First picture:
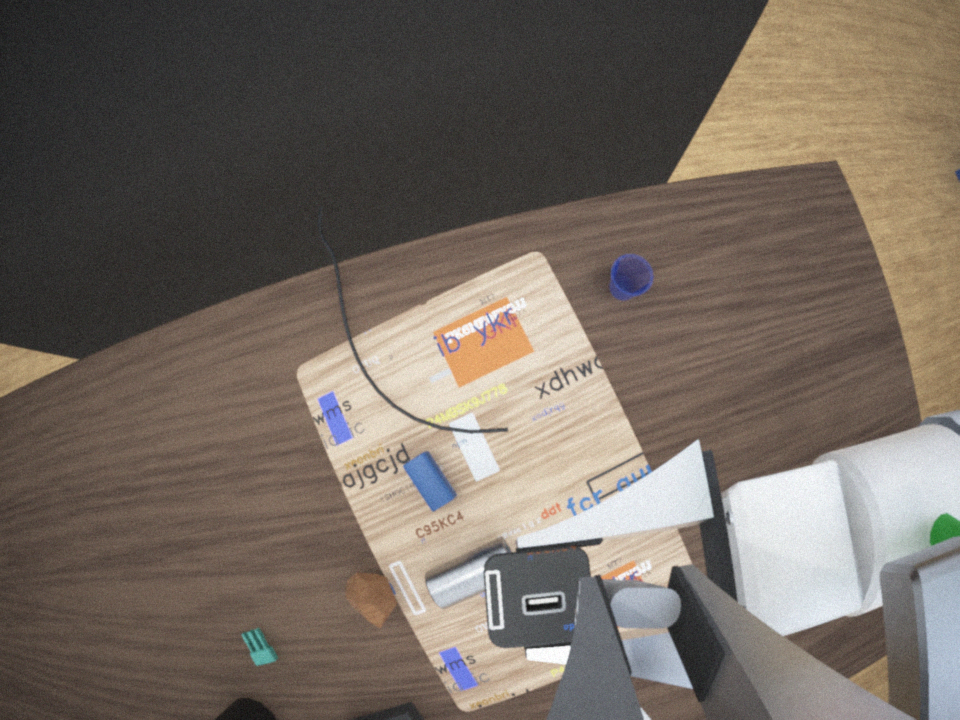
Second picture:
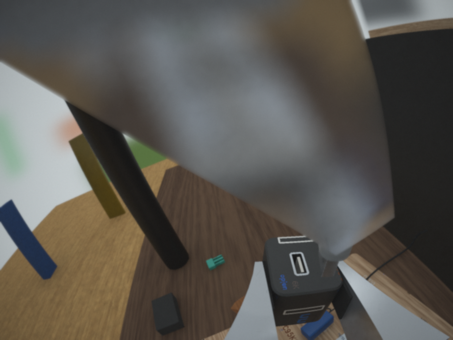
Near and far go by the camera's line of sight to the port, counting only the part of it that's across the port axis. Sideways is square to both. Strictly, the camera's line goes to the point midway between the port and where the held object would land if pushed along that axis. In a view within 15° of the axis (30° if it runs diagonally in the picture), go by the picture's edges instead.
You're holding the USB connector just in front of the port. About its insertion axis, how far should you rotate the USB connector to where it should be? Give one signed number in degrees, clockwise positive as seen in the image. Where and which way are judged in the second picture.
-11°
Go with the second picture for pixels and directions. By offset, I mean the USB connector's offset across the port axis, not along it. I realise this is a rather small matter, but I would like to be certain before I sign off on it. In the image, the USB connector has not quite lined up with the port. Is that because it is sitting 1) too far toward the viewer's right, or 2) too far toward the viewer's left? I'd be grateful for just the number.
1
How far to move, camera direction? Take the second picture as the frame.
14 mm away from the camera.
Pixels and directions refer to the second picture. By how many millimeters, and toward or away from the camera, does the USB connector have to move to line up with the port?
14 mm away from the camera.
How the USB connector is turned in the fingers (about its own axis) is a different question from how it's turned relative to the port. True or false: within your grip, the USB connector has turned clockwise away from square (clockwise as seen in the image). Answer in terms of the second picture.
True
